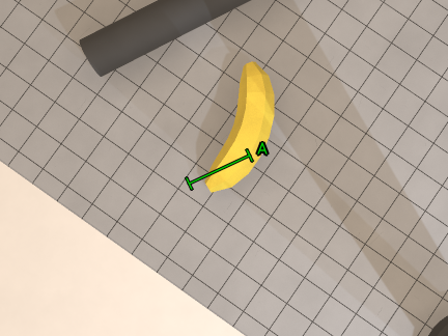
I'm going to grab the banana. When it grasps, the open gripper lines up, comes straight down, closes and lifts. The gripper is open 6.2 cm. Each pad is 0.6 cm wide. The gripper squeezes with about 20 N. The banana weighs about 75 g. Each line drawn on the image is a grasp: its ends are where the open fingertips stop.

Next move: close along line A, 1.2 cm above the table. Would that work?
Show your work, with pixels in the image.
Open fingertips: (189, 183) and (249, 155)
Way in: a finger hits the banana at (253, 146).
Answer: No.
